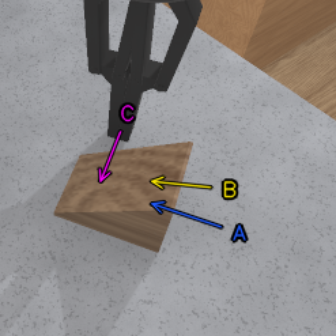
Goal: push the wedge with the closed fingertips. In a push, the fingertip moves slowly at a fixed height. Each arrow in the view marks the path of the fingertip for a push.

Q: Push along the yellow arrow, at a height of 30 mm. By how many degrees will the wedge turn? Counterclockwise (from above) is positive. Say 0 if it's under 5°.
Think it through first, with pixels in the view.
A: The push goes from (210, 187) to (152, 181).
In the view, it goes mostly left.
The center of mass is at (134, 192). Projected to the push's height, it's at (137, 180).
The push's line passes through the center of mass.
Pushing left, through the center of mass, slides it with almost no turn.
Answer: 0
